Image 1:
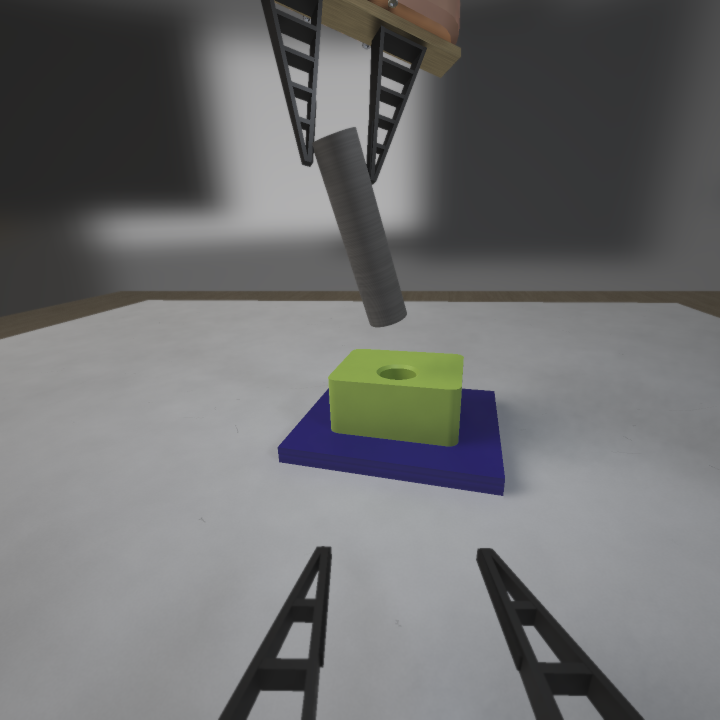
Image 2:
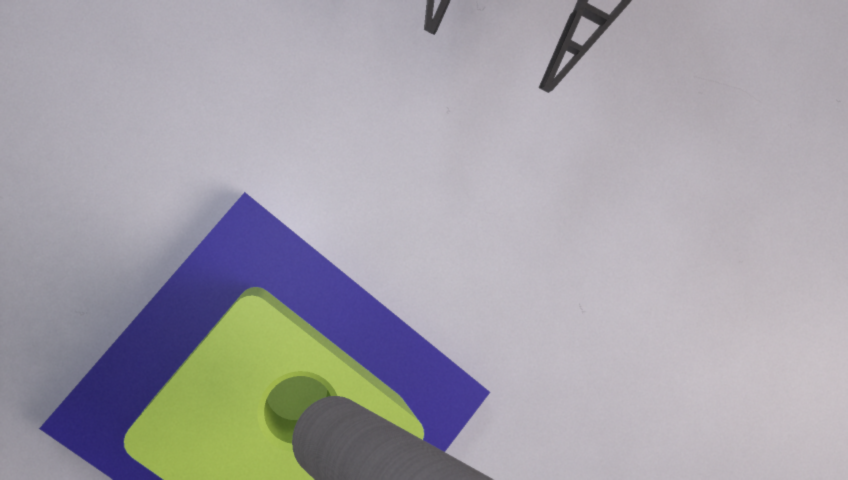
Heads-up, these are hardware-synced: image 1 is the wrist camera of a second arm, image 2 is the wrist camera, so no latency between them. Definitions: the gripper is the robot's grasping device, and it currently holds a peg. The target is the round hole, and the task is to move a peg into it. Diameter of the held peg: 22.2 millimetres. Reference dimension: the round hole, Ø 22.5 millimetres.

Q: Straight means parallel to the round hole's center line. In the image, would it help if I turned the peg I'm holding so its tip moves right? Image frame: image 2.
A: Yes
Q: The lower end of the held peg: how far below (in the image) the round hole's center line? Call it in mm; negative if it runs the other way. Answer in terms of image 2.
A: -2.1
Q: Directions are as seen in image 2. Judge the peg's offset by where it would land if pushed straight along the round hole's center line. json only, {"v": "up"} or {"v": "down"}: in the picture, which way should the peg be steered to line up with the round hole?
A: {"v": "down"}
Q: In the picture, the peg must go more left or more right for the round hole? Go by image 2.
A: More left
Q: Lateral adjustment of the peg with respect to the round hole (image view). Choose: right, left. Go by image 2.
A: Left
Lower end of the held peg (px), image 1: [388, 318]
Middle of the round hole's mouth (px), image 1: [397, 371]
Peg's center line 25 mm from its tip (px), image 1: [376, 277]
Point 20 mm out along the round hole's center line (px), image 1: [398, 340]
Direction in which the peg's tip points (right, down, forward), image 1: [0.31, 0.85, 0.42]
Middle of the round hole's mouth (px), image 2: [299, 411]
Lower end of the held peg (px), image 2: [330, 436]
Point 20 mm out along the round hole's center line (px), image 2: [301, 429]
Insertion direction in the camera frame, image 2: [-0.22, -0.01, 0.98]
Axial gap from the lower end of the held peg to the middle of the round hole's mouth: 35.0 mm
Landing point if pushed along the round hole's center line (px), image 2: [322, 403]
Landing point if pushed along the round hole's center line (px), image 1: [388, 374]
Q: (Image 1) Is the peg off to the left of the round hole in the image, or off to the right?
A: It's off to the left.
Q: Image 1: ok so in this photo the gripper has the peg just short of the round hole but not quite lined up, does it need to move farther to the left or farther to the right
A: farther to the right
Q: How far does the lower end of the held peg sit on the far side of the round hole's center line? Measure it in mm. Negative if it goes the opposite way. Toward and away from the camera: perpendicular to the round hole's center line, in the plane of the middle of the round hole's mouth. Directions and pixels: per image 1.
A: -5.5
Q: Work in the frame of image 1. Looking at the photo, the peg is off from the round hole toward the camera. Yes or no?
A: Yes
